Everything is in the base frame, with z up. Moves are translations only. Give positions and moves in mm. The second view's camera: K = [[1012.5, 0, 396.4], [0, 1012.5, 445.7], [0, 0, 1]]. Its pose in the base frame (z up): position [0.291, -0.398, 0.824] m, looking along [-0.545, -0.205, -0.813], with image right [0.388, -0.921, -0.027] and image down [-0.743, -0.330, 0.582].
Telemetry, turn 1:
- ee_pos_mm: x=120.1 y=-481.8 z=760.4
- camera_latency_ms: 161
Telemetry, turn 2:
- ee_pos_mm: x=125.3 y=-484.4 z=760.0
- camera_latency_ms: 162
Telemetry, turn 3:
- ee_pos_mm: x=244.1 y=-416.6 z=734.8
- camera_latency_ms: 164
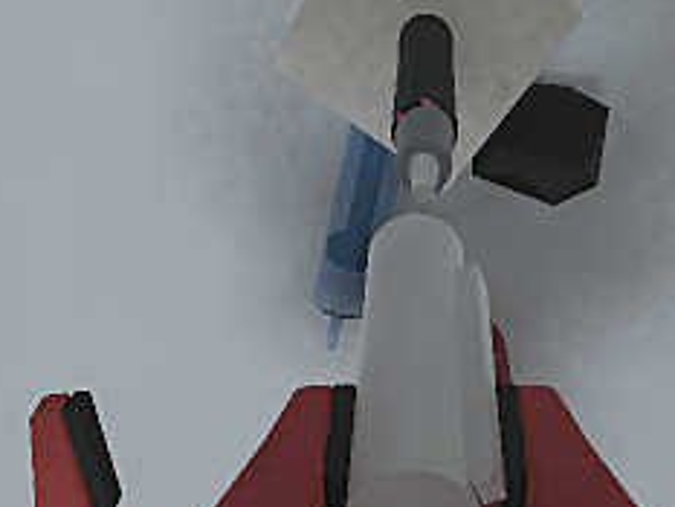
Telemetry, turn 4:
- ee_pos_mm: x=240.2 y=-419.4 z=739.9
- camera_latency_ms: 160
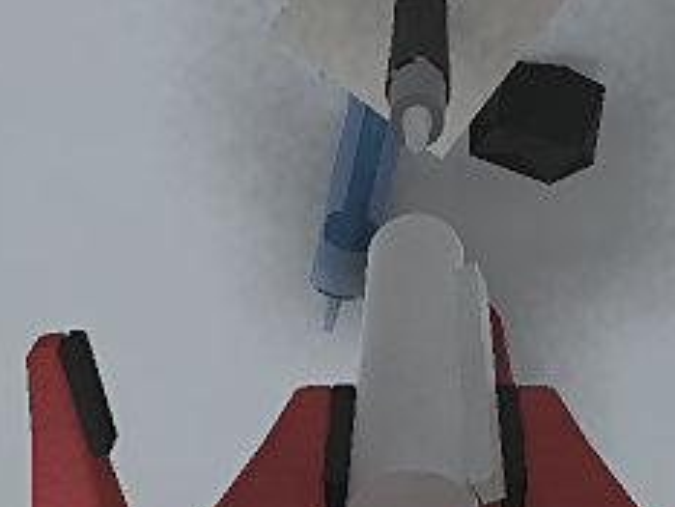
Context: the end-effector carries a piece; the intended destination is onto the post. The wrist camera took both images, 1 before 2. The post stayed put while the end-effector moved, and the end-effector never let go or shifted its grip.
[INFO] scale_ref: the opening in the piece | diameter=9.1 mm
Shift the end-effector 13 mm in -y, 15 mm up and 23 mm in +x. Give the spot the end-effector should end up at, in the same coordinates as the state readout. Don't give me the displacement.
x=263.2 y=-432.4 z=754.9
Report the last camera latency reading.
160 ms
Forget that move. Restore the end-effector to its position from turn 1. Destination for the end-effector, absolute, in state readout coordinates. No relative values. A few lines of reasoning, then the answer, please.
Now at x=240.2 y=-419.4 z=739.9
Move by x=-120.1 y=-62.4 z=20.5
x: 240.2 - 120.1 = 120.1
y: -419.4 - 62.4 = -481.8
z: 739.9 + 20.5 = 760.4
Answer: x=120.1 y=-481.8 z=760.4
